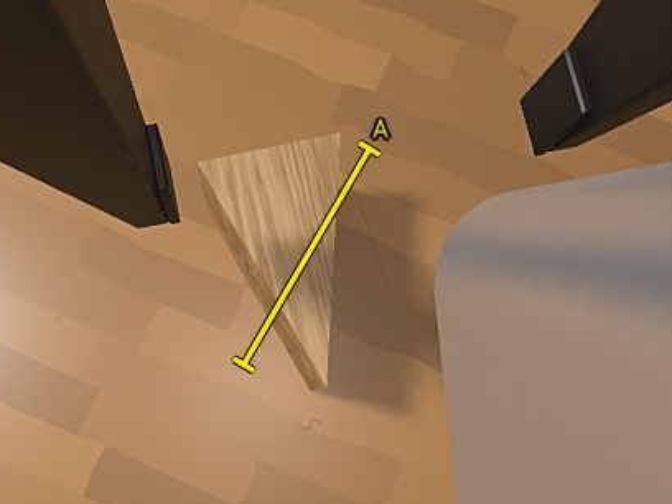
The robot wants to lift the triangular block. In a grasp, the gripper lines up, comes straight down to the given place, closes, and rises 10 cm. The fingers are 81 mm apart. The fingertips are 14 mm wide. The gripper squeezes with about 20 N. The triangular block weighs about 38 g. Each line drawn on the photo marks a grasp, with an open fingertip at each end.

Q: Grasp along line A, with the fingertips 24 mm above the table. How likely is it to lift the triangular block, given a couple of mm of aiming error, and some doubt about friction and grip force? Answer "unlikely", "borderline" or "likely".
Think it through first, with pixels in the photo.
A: Open fingertips: (243, 364) and (369, 148)
Way in: clear.
The fingers overlap it by 17 mm from their tips.
Width at the pads: 45 mm
Once gripped, the pads press on it about 15° from head-on.
Weight: about 38 g
Center of mass: (283, 244), 8 mm horizontally from the middle of where it's gripped
The pads can hold that.
Answer: likely
